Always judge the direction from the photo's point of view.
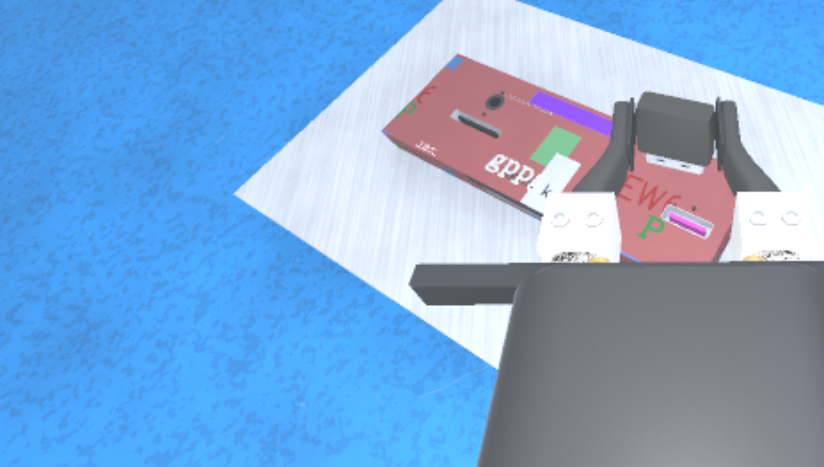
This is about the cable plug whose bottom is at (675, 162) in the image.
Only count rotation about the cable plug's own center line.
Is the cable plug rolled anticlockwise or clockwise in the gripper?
clockwise

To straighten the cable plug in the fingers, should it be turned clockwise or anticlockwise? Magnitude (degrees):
anticlockwise, 18°
